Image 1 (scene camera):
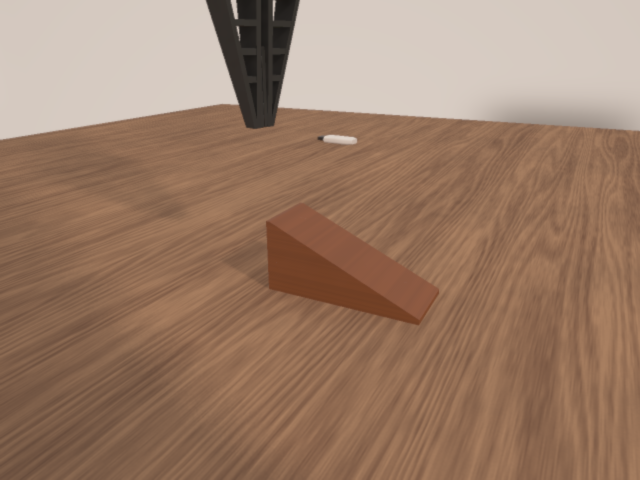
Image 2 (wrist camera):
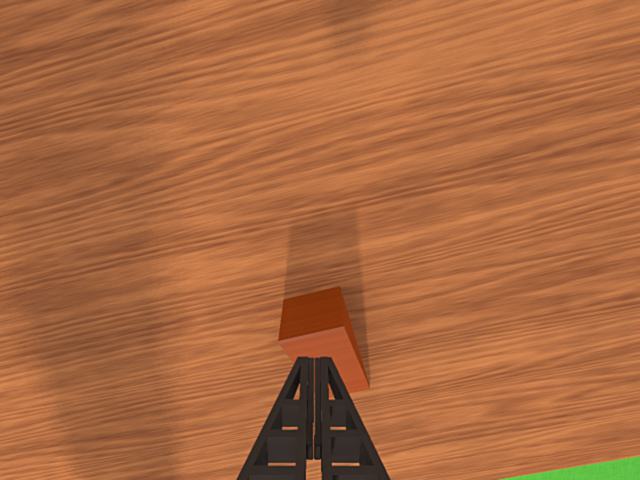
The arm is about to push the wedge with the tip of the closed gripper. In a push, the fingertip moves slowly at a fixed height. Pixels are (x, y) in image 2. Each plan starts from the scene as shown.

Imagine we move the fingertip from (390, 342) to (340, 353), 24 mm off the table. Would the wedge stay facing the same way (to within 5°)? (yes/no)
yes

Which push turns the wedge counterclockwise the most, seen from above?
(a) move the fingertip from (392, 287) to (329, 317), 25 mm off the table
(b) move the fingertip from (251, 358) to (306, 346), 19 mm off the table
(a)
